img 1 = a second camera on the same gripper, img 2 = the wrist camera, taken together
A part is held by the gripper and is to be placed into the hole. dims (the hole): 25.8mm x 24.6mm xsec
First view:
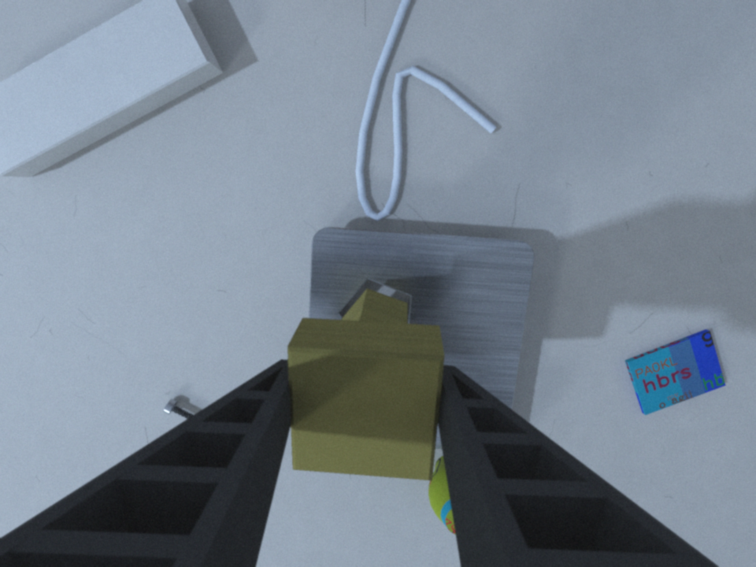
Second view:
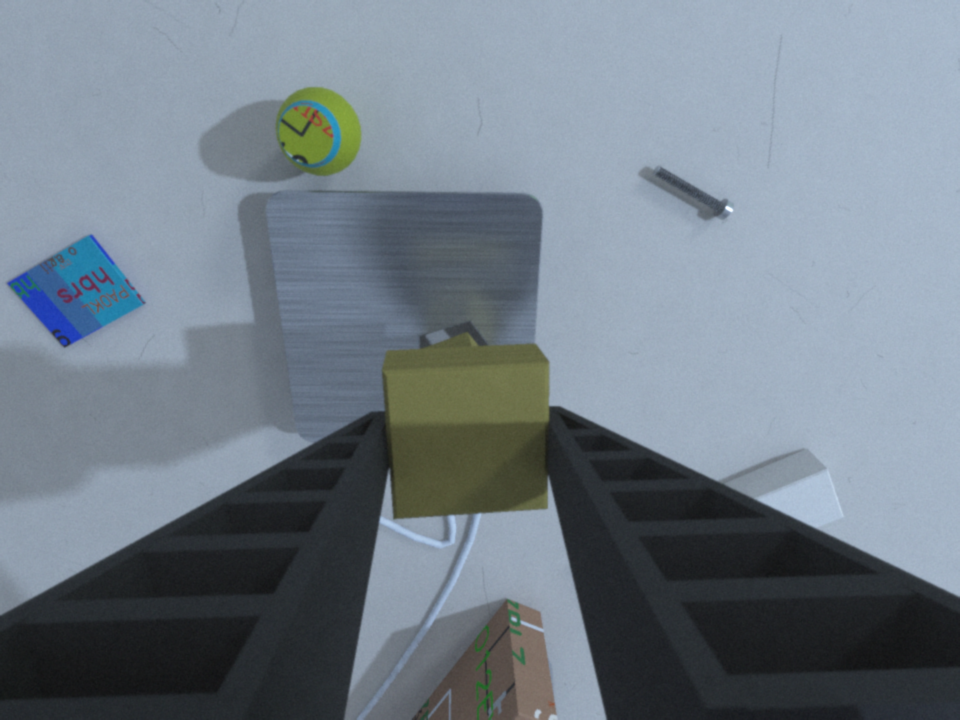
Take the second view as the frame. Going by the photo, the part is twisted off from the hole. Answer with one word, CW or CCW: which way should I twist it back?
CW

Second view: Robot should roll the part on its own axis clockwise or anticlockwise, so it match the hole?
clockwise

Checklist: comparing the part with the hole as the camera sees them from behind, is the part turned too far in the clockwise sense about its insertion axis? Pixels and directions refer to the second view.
No

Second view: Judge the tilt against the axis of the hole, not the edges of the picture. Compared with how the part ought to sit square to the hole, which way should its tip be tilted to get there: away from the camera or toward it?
Toward it

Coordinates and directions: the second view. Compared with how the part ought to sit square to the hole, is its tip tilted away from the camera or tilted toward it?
Away from the camera

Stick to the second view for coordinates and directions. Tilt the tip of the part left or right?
Right

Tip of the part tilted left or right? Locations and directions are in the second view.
Left

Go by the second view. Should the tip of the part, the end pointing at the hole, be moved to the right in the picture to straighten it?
Yes
